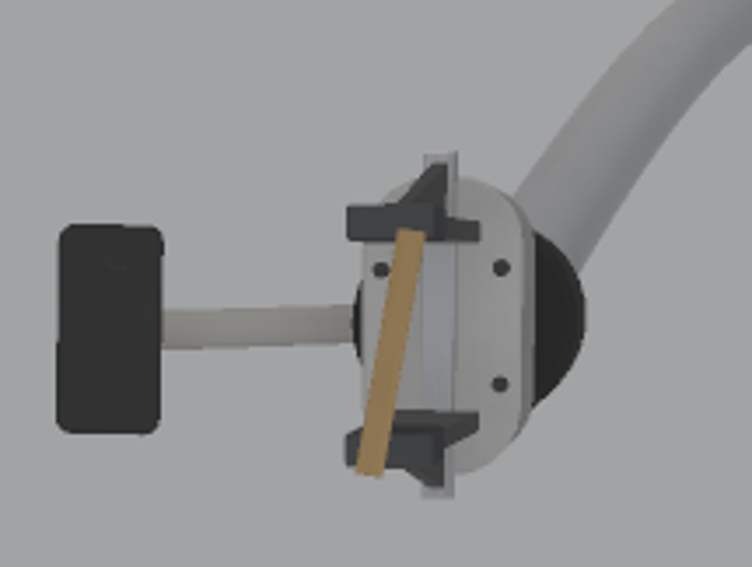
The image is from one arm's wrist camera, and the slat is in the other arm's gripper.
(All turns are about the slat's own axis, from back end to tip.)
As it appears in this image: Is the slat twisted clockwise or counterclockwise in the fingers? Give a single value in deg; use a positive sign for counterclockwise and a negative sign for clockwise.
-10
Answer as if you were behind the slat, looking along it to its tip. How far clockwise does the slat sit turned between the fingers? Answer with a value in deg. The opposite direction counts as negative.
-10
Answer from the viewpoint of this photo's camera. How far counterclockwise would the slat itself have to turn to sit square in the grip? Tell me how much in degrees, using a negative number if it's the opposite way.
10
